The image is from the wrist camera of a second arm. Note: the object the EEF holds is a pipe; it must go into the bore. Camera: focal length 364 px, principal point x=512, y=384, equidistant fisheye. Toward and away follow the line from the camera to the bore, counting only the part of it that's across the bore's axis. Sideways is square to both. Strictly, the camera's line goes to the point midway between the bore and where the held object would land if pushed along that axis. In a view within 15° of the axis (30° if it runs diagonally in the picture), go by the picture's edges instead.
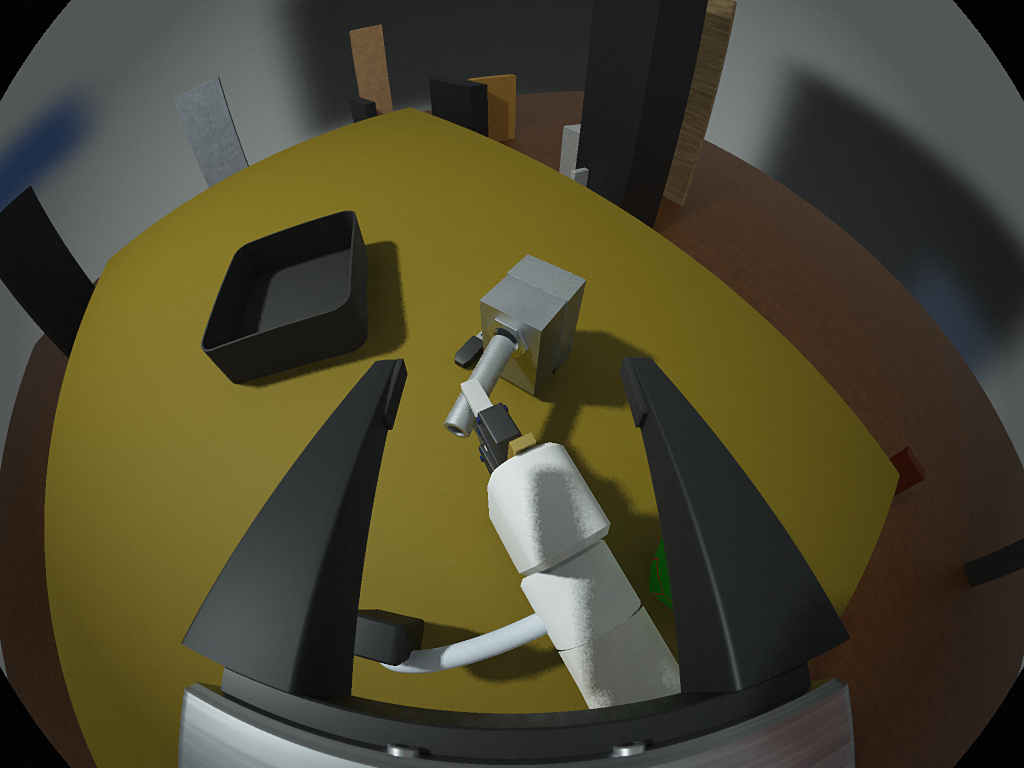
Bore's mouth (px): x=505, y=339
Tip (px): x=503, y=343
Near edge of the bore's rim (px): x=510, y=334
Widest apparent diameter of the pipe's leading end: 25 px
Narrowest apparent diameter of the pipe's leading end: 14 px
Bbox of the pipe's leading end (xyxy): [491, 335, 514, 352]
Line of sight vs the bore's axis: 58°
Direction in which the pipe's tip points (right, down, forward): [0.38, -0.78, 0.50]
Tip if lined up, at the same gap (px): x=502, y=343
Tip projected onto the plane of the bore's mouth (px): x=506, y=340

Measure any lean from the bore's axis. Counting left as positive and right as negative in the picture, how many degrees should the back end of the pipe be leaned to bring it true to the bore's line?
11°

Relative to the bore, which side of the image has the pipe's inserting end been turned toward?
Left

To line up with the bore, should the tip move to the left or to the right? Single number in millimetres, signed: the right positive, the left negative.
-0.7
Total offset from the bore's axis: 0.8 mm
